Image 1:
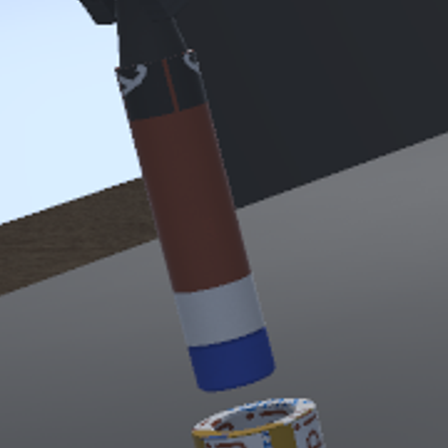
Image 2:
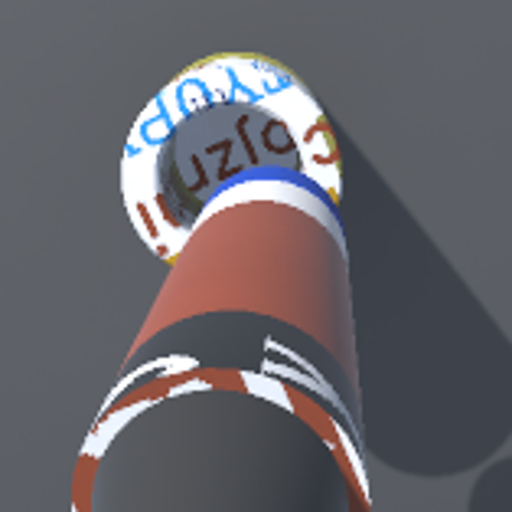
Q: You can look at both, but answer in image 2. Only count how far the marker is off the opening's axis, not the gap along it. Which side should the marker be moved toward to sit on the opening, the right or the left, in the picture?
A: left

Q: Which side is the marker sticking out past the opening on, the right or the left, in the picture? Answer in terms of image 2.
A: right

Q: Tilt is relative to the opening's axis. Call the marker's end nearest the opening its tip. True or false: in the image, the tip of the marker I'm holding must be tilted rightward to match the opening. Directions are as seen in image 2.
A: False

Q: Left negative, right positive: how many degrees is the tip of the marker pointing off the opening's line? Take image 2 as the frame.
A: 3°

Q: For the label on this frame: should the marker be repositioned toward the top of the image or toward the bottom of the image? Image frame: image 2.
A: Top
